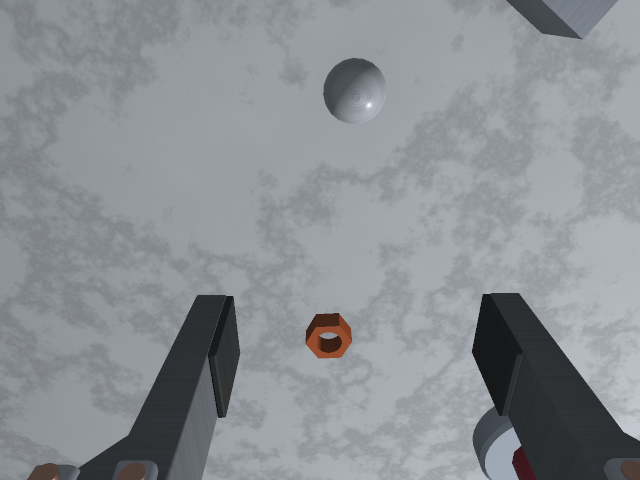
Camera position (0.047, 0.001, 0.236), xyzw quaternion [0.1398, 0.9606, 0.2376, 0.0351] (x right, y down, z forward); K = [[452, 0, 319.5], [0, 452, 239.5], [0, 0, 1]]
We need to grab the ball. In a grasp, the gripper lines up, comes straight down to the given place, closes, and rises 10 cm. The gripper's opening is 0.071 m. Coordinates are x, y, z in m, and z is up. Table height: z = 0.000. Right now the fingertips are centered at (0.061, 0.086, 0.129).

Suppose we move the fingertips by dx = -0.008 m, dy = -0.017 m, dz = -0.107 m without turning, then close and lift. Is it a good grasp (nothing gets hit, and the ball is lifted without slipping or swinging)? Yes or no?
No

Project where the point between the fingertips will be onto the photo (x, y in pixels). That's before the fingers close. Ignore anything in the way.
(349, 154)
